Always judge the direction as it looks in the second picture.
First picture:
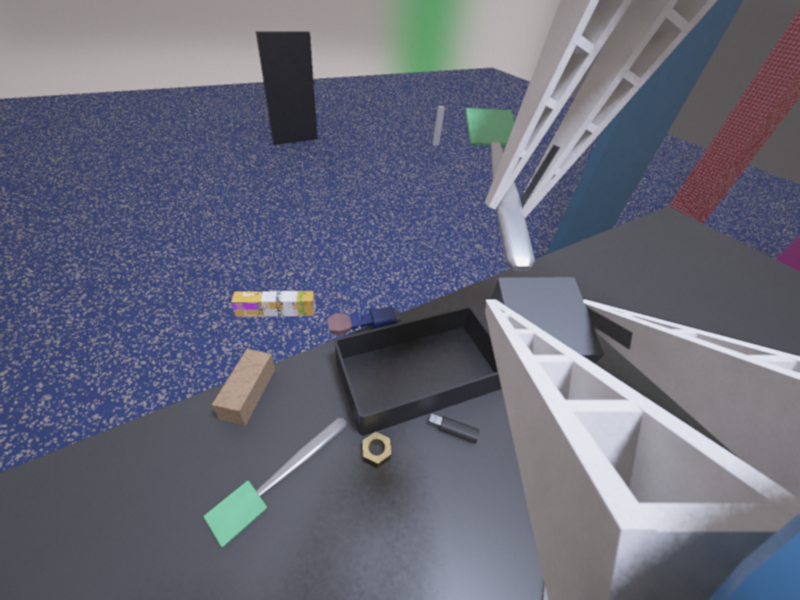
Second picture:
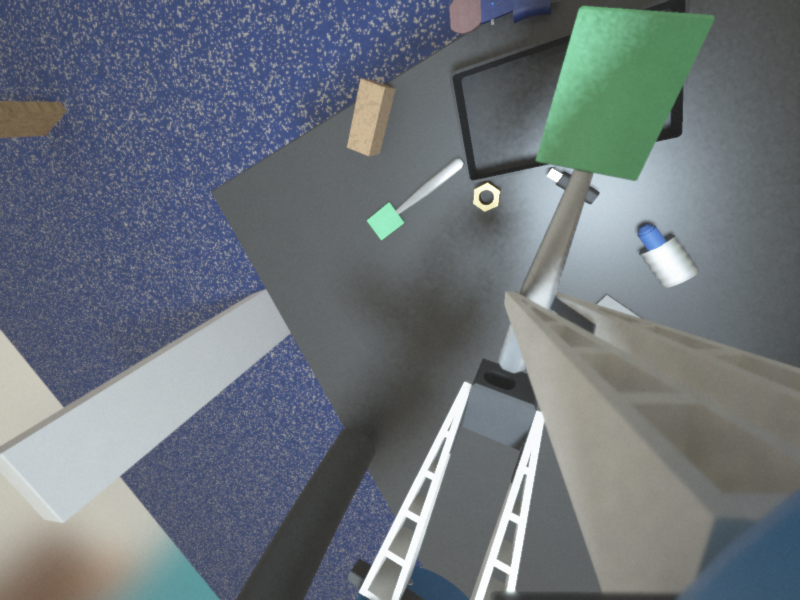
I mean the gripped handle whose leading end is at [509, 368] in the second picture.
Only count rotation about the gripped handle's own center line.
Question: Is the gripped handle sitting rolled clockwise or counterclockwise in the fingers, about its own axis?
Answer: Clockwise

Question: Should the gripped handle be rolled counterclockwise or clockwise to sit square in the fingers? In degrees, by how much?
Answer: Counterclockwise, 24.9 degrees
